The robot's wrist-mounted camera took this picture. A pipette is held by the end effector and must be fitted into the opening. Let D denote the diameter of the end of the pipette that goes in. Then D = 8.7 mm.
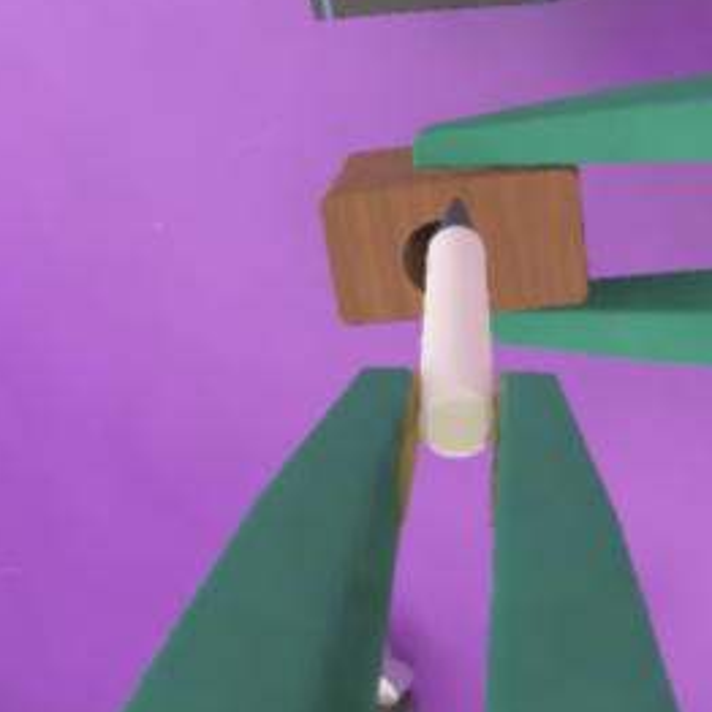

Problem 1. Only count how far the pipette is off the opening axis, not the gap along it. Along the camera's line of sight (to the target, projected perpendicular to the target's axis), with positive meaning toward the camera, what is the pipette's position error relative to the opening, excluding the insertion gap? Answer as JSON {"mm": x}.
{"mm": 12}
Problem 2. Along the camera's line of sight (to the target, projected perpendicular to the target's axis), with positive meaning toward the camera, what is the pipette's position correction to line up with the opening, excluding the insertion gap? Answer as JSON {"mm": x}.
{"mm": -12}
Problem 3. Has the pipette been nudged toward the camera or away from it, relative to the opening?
Toward it
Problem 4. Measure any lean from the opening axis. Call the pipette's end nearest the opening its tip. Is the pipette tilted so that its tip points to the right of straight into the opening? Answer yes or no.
no
